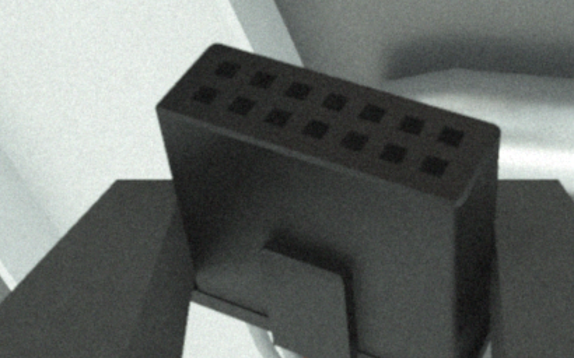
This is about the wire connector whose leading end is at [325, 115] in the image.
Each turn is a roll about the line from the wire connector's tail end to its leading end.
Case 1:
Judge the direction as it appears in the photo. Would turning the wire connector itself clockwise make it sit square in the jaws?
no
